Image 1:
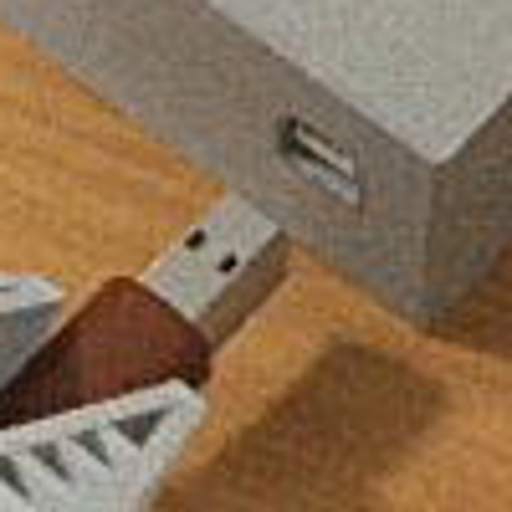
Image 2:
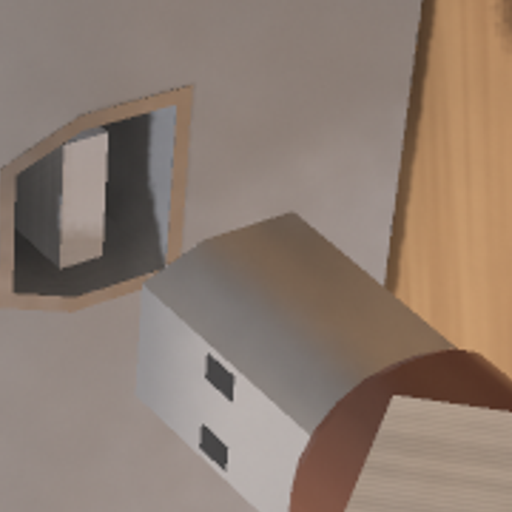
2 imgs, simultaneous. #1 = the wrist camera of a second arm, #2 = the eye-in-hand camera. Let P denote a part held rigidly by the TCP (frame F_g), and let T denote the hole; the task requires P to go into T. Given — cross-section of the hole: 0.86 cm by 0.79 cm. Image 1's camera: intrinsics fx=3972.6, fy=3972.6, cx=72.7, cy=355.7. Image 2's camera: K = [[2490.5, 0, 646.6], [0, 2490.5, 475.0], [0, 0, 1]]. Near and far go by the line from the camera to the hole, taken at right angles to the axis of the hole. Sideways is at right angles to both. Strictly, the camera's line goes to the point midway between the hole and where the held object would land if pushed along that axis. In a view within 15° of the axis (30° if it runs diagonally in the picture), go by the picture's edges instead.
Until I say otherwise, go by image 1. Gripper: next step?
It's lined up and straight, so slide it straight in.
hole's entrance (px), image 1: x=319, y=158
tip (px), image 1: x=255, y=226
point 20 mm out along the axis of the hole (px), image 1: x=166, y=319
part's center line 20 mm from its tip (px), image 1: x=99, y=390
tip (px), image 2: x=209, y=311
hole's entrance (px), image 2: x=93, y=210
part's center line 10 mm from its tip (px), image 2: x=357, y=442
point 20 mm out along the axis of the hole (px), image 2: x=378, y=465
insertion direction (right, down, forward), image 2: [-0.67, -0.55, 0.50]
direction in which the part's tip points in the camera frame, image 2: [-0.67, -0.55, 0.50]
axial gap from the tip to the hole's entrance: 8 mm
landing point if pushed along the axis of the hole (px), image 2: x=95, y=209
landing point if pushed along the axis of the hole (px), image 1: x=319, y=159
